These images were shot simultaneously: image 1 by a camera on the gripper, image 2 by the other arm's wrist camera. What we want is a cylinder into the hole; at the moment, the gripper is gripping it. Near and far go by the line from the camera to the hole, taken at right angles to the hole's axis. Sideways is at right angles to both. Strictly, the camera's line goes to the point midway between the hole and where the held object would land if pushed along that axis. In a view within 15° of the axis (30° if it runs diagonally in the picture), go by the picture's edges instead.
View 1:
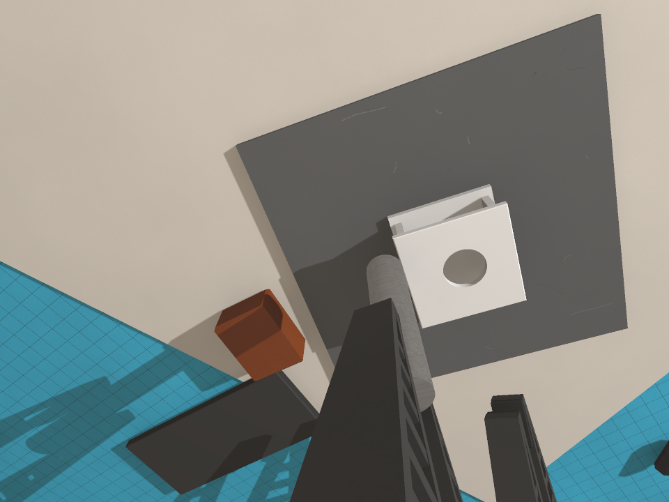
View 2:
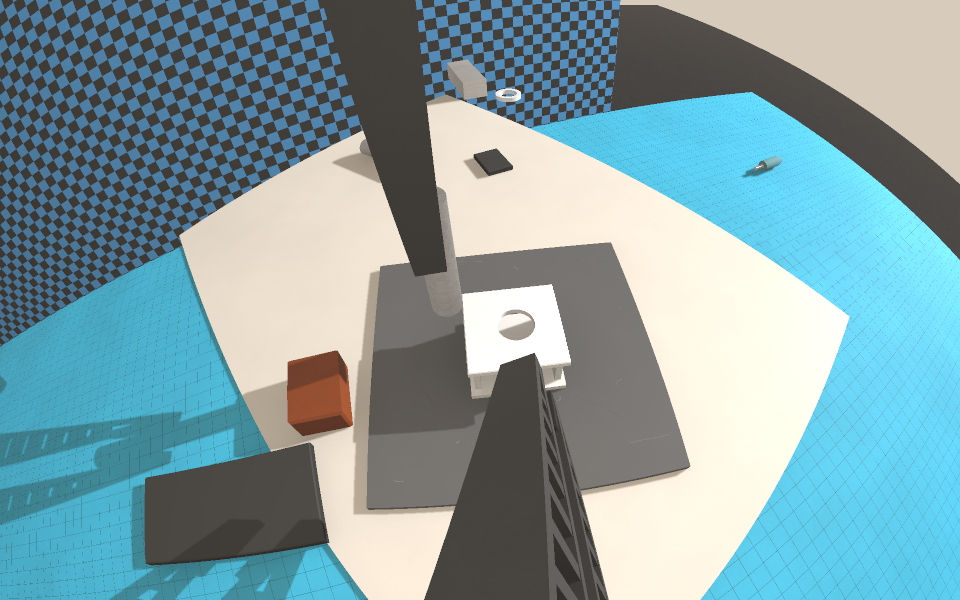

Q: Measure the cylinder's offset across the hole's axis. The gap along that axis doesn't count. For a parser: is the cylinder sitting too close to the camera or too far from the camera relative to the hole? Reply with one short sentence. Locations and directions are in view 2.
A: It is too far from the camera.

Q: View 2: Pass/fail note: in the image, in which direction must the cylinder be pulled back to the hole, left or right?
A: Right

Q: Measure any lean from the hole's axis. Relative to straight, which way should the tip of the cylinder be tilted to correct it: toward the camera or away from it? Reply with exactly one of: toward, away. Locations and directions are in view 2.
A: toward
